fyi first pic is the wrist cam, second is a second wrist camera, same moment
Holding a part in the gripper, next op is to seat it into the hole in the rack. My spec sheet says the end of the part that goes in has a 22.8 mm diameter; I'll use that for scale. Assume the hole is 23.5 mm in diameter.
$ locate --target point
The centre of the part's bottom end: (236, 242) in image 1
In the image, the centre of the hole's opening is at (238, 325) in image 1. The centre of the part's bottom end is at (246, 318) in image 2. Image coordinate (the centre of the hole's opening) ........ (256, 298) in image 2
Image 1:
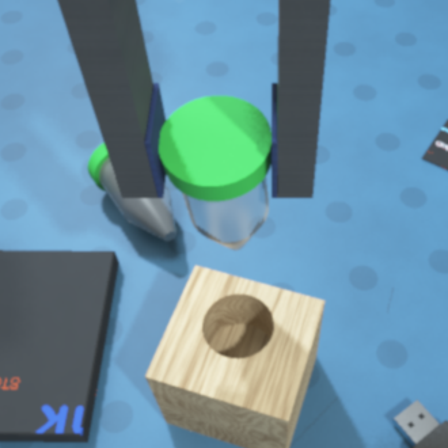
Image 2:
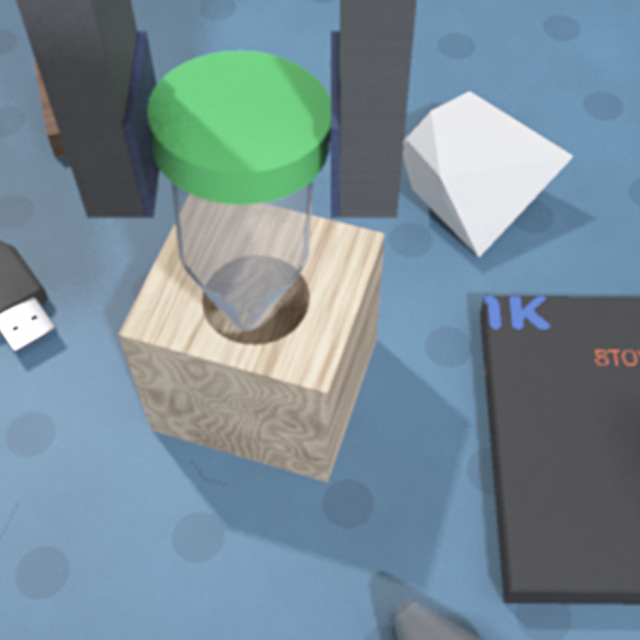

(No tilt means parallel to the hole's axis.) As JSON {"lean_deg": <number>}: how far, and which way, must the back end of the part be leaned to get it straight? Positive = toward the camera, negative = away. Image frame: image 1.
{"lean_deg": -5}
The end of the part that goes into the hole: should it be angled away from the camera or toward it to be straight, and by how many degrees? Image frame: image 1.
Toward the camera, 5°
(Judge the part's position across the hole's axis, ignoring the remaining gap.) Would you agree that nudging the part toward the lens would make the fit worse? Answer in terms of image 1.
No
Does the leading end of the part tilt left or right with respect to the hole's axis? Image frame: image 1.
Right
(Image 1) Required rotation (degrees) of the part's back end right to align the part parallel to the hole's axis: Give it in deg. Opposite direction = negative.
3
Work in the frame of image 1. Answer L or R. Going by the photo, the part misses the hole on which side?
R
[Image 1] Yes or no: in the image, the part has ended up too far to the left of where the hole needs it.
No
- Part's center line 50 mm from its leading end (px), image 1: (215, 141)
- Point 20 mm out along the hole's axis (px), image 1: (235, 295)
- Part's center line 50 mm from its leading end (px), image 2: (240, 113)
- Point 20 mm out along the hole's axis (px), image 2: (249, 243)
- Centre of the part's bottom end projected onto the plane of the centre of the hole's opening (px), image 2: (253, 372)
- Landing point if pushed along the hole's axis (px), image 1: (239, 276)
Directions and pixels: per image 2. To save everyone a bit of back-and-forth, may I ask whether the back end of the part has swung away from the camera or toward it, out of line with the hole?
Away
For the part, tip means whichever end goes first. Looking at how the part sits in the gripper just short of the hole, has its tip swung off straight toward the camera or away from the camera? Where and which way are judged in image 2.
Its tip has swung 5° toward the camera.
